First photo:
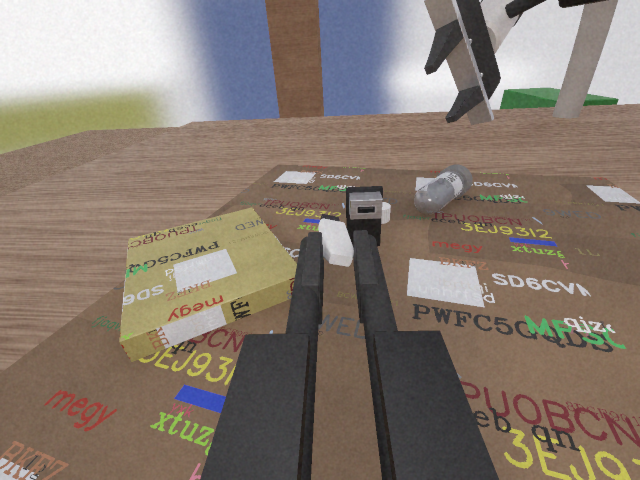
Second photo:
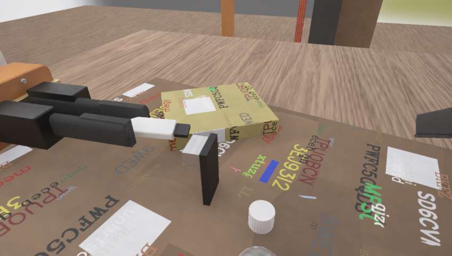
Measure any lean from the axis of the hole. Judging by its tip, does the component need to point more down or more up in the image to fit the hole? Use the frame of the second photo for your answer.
down
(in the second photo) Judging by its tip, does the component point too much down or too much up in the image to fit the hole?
up
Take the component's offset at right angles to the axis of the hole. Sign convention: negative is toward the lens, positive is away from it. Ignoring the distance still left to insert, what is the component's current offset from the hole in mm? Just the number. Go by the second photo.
21
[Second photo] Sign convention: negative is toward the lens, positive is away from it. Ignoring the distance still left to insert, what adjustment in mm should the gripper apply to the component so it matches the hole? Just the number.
-21
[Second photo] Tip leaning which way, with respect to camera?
Away from the camera.
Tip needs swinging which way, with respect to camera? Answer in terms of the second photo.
Toward the camera.
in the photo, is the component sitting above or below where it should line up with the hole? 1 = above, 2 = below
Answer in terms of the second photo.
1
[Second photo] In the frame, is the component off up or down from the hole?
up
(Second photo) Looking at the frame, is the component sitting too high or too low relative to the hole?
Too high
